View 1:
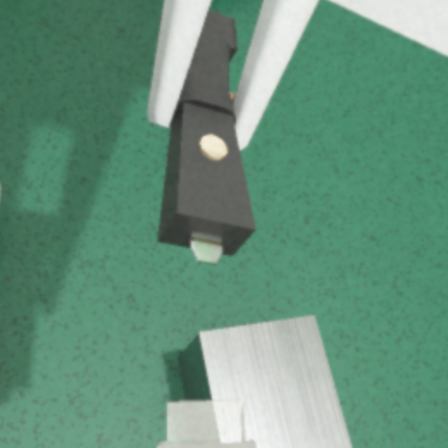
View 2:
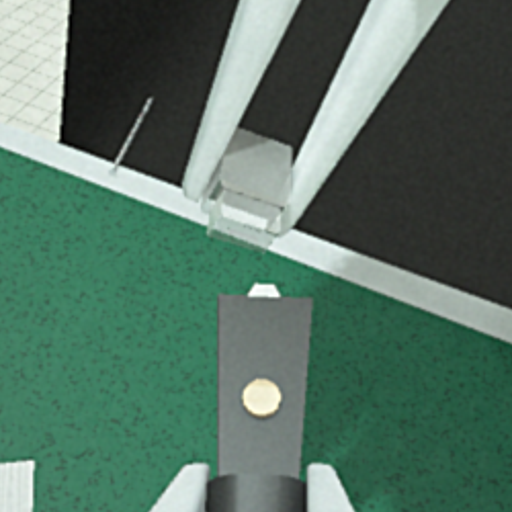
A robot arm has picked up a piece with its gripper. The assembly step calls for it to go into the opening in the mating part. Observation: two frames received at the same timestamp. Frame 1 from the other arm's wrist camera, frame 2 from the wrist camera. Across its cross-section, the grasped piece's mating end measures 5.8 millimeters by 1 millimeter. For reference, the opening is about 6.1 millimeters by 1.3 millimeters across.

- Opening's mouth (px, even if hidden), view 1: [204, 406]
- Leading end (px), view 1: [207, 262]
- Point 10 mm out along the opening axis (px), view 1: [203, 348]
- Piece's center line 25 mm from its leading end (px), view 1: [203, 148]
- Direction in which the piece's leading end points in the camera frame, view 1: [0.07, 0.79, -0.61]
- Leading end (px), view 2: [264, 285]
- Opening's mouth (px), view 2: [243, 235]
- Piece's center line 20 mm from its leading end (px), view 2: [260, 401]
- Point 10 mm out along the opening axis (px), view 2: [240, 277]
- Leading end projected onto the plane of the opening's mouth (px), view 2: [268, 195]
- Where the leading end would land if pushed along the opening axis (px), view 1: [210, 380]
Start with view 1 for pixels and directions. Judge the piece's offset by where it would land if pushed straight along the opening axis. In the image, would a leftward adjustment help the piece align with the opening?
Yes
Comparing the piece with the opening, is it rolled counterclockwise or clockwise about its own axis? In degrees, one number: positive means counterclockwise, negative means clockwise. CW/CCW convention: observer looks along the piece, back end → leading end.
22
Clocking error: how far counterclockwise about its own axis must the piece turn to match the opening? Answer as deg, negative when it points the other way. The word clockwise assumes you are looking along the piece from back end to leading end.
-22
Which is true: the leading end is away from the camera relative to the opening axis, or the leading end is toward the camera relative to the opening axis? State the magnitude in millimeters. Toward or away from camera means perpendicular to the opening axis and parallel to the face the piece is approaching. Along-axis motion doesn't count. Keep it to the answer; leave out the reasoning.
12.2 mm toward
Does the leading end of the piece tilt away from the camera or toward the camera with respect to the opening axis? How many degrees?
1° toward
